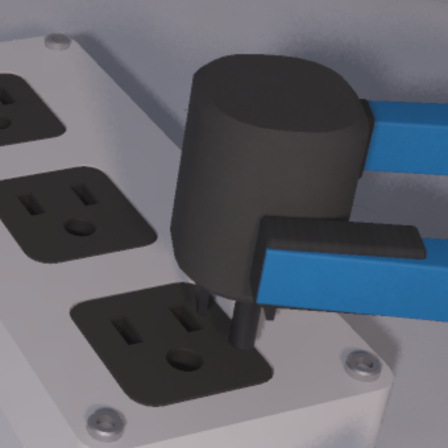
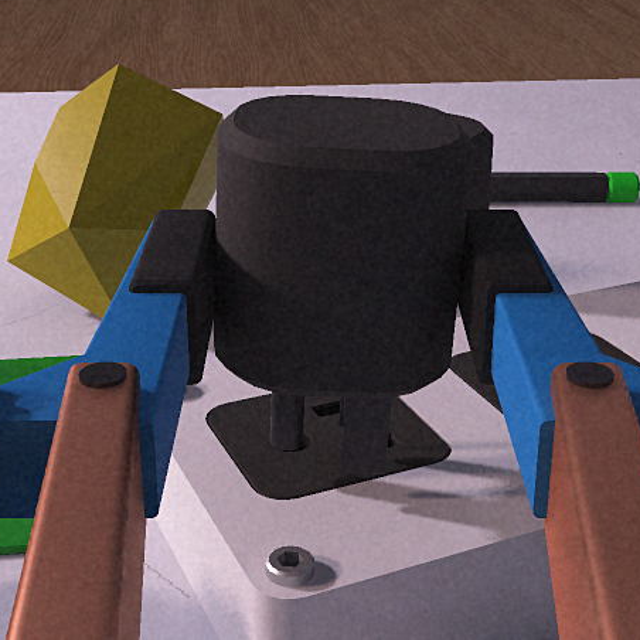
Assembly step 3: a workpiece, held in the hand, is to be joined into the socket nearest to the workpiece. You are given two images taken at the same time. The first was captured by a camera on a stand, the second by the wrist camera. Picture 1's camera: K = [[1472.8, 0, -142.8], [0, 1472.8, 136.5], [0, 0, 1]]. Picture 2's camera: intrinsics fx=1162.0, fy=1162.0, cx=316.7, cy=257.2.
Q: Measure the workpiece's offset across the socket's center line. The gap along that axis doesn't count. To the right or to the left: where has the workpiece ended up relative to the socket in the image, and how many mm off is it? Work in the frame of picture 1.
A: To the right, 11.7 mm
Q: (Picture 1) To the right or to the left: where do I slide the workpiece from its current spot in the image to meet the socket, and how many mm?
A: To the left, 11.7 mm
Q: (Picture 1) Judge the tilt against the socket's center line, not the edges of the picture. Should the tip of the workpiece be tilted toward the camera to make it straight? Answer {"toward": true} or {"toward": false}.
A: {"toward": false}
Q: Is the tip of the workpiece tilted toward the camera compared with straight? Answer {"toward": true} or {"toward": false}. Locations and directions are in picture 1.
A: {"toward": true}
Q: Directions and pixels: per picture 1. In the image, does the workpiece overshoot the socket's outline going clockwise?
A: Yes.
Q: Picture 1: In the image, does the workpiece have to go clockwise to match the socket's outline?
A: No.
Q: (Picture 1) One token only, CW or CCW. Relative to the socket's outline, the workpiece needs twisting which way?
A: CCW
